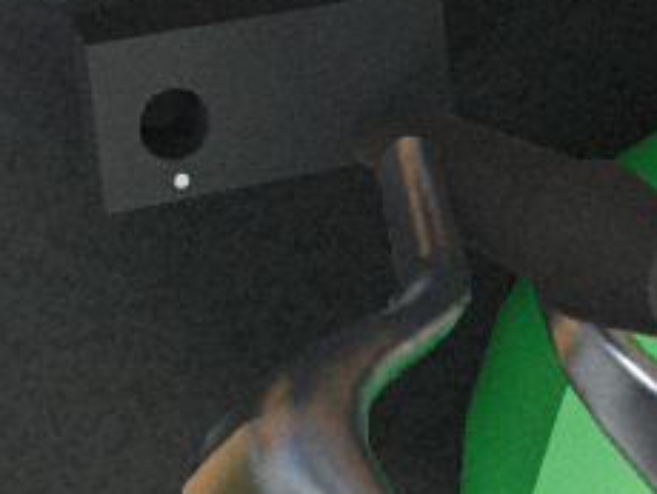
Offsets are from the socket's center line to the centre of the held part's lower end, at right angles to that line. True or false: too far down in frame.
True
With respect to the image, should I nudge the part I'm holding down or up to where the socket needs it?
up
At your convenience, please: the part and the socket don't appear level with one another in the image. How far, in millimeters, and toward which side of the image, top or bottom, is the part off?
Toward the bottom, 3.9 mm
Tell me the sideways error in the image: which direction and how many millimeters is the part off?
Right, 31.2 mm
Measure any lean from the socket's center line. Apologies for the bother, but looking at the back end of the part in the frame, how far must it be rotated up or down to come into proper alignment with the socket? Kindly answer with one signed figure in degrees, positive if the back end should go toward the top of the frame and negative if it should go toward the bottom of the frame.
-8°
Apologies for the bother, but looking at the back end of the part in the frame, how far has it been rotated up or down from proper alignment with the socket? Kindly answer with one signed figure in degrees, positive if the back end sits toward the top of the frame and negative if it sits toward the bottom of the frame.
+8°
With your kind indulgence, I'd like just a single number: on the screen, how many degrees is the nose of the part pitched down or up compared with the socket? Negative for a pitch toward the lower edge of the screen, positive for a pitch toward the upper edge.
-8°
